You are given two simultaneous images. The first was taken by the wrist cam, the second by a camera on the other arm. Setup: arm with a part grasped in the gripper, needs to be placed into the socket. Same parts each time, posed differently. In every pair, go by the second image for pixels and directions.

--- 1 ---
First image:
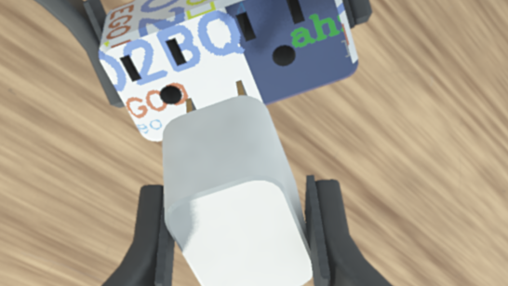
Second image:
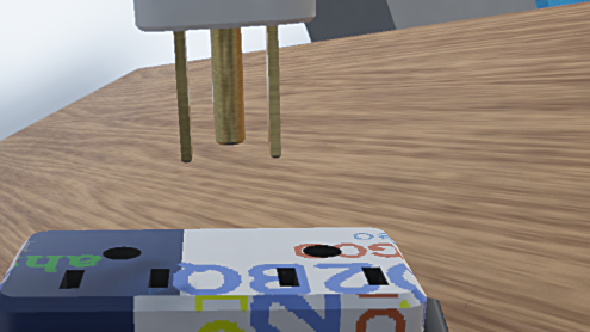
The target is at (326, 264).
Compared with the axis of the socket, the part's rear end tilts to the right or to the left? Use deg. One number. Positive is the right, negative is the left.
-3

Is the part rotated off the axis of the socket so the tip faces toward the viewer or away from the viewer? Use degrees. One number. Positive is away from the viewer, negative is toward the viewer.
-2

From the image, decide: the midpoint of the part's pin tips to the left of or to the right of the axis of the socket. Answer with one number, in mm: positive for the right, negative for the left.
-14.9

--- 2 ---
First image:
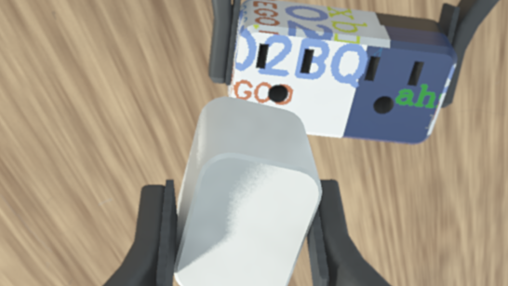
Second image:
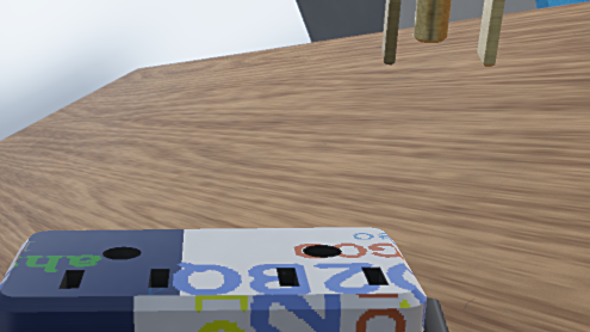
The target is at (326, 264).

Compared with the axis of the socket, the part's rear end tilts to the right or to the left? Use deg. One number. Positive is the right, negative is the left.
1

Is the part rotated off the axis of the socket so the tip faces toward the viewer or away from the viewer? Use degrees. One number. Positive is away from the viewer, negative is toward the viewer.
7

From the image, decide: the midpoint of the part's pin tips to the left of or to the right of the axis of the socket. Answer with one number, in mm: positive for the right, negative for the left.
12.9

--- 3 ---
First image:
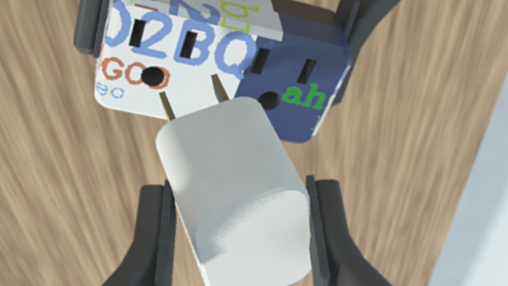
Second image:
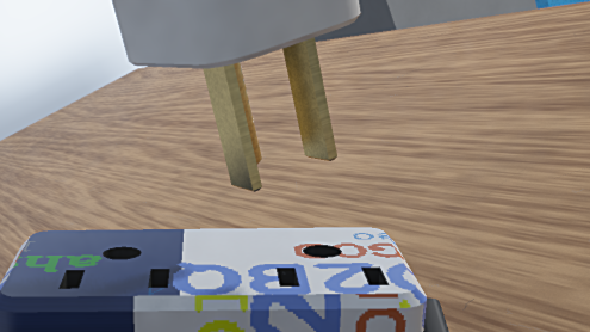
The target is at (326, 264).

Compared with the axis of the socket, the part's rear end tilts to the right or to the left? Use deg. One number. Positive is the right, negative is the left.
-14

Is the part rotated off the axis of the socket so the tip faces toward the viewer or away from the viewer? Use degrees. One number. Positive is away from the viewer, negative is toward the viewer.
2

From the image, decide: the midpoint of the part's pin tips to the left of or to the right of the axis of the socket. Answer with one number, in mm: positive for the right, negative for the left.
-9.4

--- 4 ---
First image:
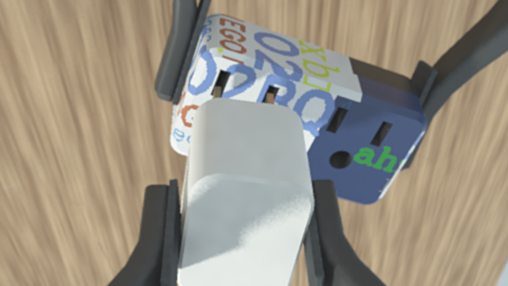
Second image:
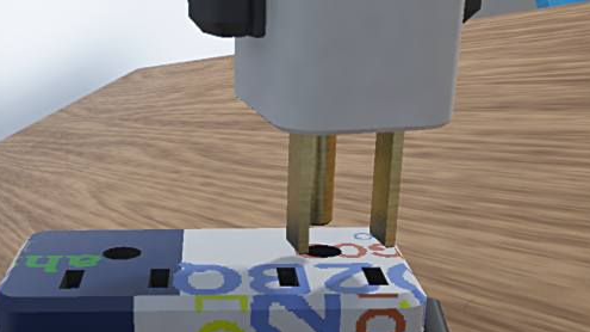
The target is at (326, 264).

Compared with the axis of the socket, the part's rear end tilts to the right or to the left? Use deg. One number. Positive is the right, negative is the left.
0

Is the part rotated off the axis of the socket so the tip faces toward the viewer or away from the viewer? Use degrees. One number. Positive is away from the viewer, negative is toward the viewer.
0

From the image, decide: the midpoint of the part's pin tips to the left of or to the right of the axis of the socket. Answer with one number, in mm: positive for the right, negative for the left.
0.0

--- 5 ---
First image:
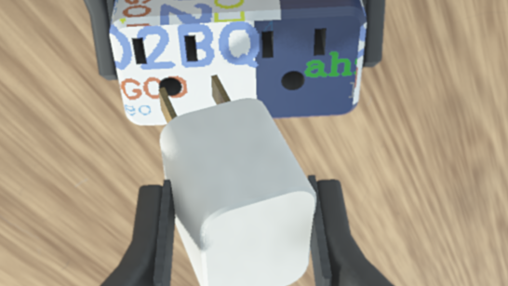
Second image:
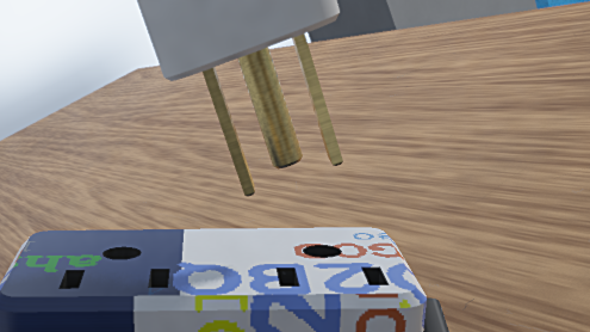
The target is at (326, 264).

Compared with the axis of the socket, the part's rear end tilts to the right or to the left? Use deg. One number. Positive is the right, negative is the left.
-20

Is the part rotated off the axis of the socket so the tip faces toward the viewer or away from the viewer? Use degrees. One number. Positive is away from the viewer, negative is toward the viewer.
-3

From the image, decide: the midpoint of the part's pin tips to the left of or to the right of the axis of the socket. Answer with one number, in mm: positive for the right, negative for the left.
-5.8
